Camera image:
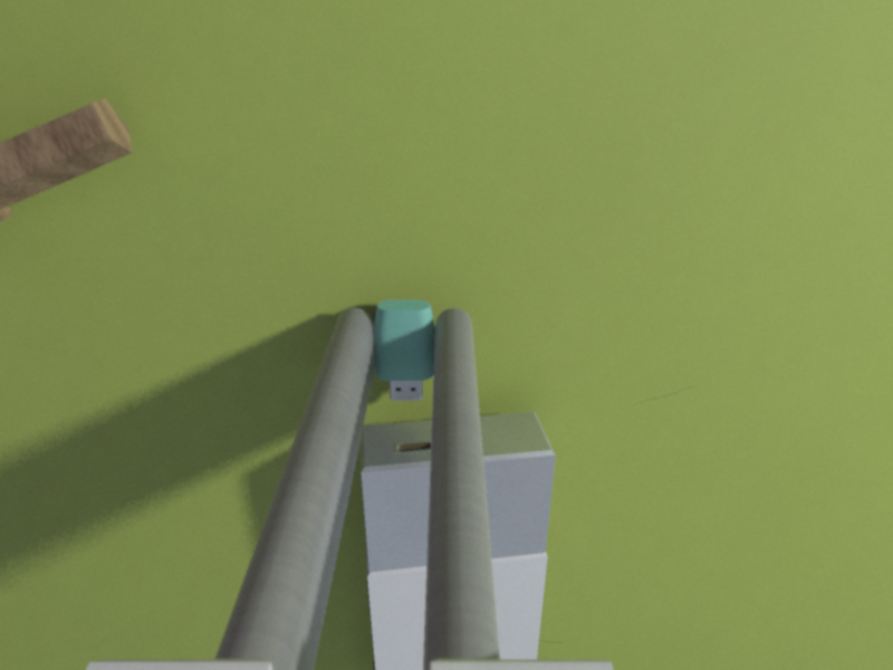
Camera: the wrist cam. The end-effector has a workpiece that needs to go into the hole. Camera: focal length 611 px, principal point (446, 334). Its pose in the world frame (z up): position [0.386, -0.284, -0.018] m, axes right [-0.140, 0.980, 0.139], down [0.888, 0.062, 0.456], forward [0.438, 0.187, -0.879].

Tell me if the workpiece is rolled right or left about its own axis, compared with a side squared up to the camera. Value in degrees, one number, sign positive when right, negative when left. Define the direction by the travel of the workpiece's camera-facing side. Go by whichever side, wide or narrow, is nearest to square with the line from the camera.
-4

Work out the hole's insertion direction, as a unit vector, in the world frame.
[0.99, 0.14, 0.00]

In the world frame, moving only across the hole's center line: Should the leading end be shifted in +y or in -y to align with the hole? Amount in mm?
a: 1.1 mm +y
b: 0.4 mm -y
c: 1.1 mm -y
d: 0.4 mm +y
a

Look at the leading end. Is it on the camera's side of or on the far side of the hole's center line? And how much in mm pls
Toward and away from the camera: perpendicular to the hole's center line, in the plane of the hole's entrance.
far side, 9.3 mm

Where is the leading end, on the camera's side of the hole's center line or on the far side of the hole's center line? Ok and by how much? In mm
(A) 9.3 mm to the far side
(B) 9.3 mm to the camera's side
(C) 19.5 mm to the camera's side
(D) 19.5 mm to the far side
A

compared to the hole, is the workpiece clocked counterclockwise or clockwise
clockwise

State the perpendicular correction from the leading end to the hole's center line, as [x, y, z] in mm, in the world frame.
[-0.2, 1.1, 9.4]
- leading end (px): (406, 398)
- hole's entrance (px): (415, 447)
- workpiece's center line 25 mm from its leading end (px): (403, 306)
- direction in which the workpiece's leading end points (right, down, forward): [-0.01, 0.90, 0.44]
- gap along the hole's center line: 8.0 mm
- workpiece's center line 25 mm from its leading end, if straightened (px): (403, 306)
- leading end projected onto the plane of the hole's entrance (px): (407, 424)
